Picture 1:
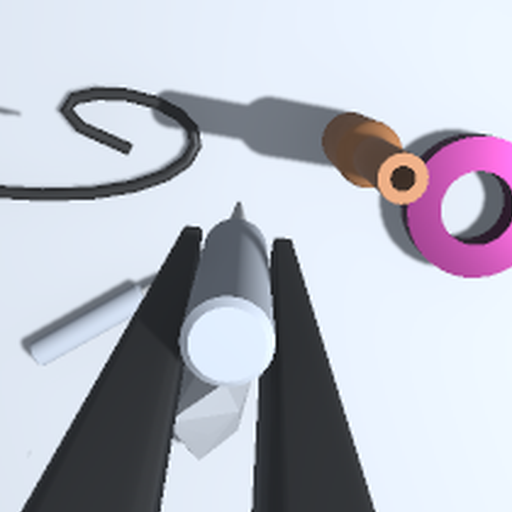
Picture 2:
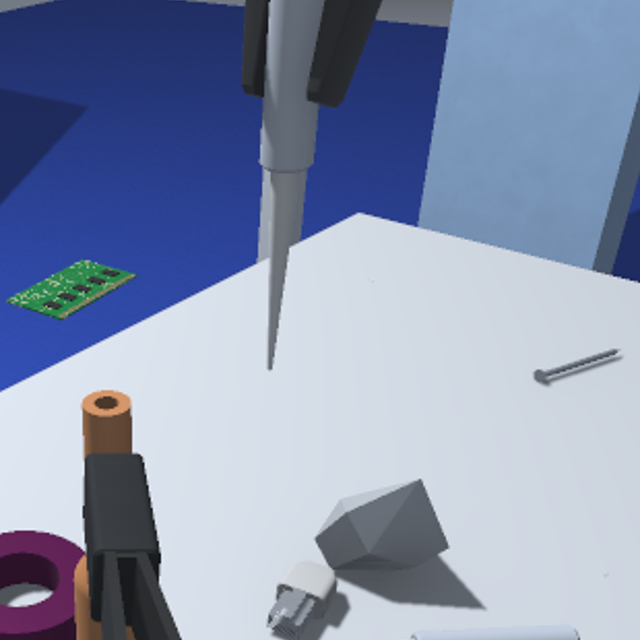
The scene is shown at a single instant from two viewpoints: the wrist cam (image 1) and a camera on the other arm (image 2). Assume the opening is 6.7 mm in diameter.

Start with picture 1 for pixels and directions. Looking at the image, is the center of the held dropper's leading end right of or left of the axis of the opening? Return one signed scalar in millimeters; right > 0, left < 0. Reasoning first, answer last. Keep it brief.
Tip at (239, 204), opening at (403, 178)
Gap along the axis ≈ 17.8 mm
Pushed straight in, it lands at (240, 193)
Its miss has a component of 162.9 px left
Scale that way ≈ 3.84 px/mm
Offset = 162.9 / 3.84 = 42.4 mm
Final answer: -42.4

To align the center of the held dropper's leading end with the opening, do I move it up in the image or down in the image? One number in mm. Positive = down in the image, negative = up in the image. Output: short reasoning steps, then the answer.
Tip at (239, 204), opening at (403, 178)
Gap along the axis ≈ 17.8 mm
Pushed straight in, it lands at (240, 193)
Its miss has a component of 13.3 px down in the image
Scale that way ≈ 3.85 px/mm
Offset = 13.3 / 3.85 = 3.5 mm
Final answer: -3.5
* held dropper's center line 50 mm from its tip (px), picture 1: (235, 248)
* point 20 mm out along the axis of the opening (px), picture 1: (418, 189)
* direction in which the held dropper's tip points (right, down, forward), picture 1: [-0.05, -0.27, 0.96]
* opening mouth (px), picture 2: (106, 402)
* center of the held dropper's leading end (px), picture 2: (269, 369)
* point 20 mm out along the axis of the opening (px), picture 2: (105, 336)
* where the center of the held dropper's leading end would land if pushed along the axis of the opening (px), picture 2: (264, 430)
